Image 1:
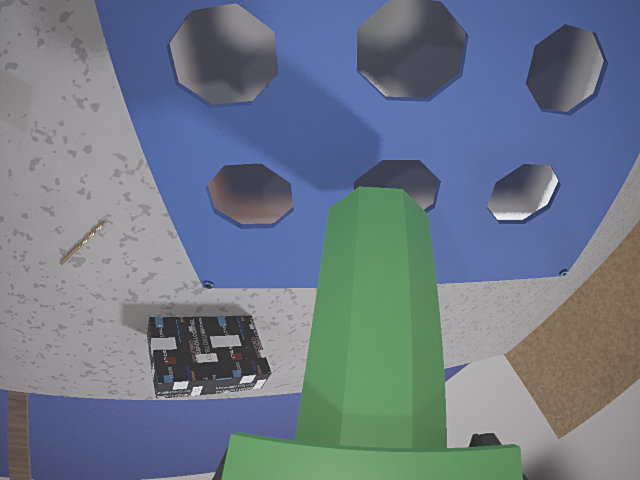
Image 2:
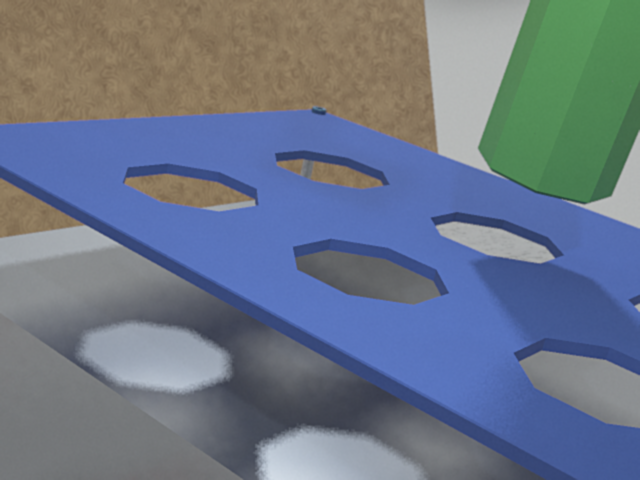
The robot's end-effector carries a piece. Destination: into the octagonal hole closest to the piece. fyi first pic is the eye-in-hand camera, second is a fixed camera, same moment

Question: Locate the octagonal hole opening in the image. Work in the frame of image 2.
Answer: x=496, y=236
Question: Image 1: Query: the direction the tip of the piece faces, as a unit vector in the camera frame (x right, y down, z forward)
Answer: [0.11, -0.72, 0.68]
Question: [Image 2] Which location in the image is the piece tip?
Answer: x=542, y=175
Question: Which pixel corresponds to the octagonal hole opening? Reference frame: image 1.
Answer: x=396, y=195
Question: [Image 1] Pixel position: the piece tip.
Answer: x=377, y=223
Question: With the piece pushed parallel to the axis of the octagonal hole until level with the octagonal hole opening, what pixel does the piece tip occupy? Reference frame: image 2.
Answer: x=520, y=253
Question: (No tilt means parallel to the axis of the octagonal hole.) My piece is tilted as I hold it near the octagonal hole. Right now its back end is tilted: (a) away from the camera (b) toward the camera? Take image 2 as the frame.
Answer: b
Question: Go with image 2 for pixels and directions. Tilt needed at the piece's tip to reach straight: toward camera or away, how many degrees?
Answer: Toward, 3.8°
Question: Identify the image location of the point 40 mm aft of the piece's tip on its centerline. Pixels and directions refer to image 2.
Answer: x=591, y=48
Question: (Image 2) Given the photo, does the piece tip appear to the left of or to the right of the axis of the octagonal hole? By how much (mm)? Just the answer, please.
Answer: right, 8.5 mm
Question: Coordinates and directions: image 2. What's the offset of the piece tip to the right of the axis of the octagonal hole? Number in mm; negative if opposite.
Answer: +8.5
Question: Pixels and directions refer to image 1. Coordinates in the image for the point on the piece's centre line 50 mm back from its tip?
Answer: x=375, y=333
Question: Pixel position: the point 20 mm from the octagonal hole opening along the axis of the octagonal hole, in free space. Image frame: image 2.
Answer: x=512, y=177
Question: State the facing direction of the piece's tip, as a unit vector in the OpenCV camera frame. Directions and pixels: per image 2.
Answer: [-0.26, 0.88, 0.39]
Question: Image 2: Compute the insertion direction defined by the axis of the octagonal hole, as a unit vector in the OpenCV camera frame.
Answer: [-0.20, 0.93, 0.32]
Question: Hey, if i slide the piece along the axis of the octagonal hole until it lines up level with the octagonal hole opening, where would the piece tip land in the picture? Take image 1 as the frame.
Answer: x=371, y=184
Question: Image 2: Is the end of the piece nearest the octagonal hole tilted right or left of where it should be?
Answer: left
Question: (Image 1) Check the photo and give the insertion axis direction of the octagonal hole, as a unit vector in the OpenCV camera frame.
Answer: [0.00, -0.74, 0.67]
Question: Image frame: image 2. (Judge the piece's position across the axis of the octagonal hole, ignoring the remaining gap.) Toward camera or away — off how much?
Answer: 11.6 mm toward the camera.
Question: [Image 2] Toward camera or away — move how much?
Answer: 11.6 mm away from the camera.
